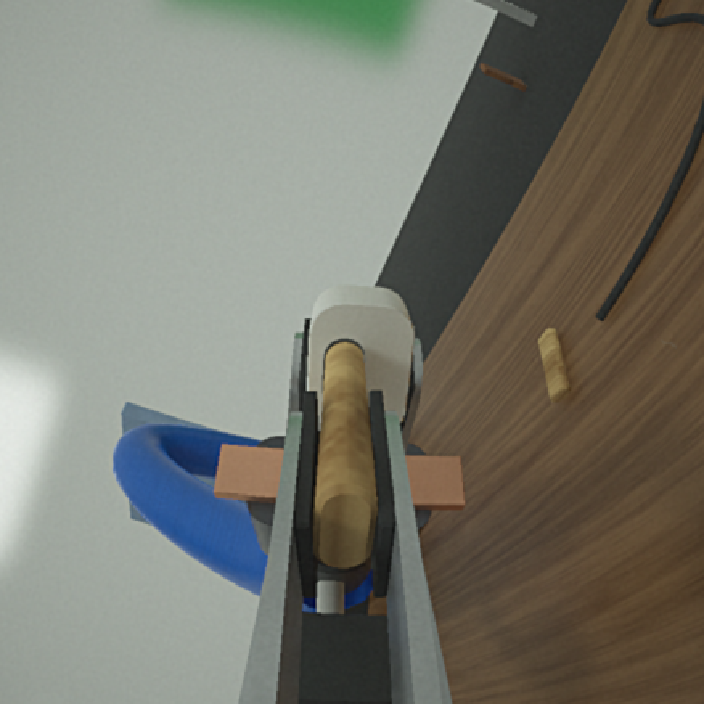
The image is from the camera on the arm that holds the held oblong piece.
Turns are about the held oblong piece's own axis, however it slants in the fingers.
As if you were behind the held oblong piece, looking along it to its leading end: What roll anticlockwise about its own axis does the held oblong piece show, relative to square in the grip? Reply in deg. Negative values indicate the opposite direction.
-4

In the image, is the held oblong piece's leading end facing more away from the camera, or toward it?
Away
